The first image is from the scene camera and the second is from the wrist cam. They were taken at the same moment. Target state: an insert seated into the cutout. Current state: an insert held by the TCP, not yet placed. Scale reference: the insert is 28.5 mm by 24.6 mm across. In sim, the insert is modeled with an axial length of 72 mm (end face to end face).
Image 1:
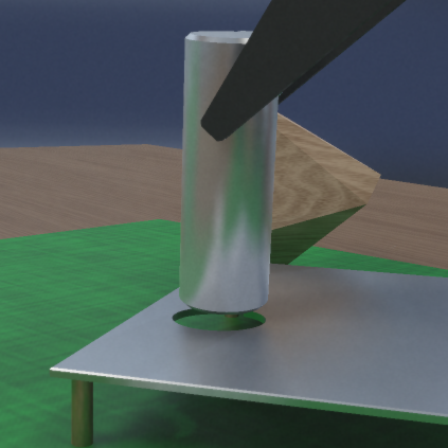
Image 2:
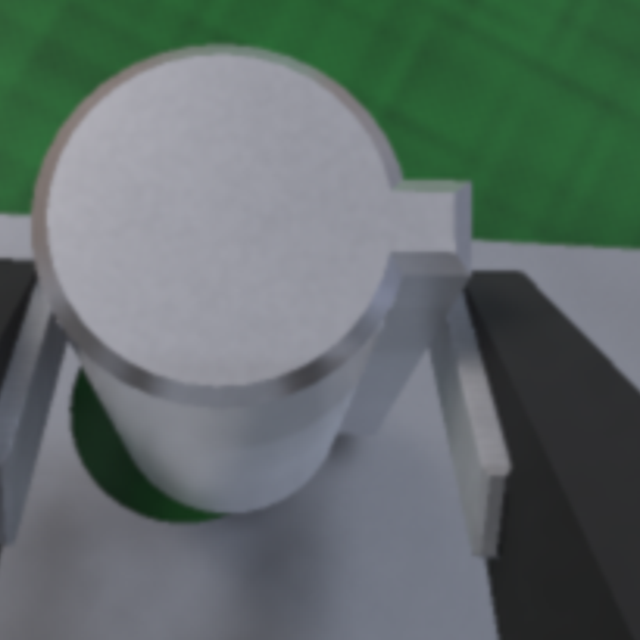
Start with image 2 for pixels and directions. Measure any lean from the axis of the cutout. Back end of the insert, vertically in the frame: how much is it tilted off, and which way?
2°, down
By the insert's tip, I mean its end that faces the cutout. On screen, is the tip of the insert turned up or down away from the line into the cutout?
up
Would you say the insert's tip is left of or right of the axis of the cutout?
Right
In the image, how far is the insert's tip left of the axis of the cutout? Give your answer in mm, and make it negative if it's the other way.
-4.9
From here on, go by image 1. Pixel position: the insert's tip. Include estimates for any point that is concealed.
(223, 300)
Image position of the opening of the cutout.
(219, 318)
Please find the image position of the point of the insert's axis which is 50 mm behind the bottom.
(230, 120)
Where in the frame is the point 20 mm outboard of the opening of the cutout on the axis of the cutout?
(220, 246)
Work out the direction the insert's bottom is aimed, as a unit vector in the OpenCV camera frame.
[-0.03, 0.96, 0.29]
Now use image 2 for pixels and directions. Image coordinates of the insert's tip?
(229, 404)
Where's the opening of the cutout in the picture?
(182, 412)
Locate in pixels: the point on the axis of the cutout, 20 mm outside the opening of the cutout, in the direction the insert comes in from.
(195, 372)
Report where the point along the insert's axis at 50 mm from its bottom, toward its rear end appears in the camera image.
(224, 298)
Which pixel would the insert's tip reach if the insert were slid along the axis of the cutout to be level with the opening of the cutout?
(225, 411)
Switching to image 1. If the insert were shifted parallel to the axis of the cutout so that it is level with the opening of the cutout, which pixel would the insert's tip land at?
(223, 314)
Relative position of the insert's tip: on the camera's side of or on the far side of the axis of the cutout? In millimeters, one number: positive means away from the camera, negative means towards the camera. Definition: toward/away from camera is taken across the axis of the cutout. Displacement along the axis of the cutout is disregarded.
4.8
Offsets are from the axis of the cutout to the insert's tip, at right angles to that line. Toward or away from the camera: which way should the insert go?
Toward the camera
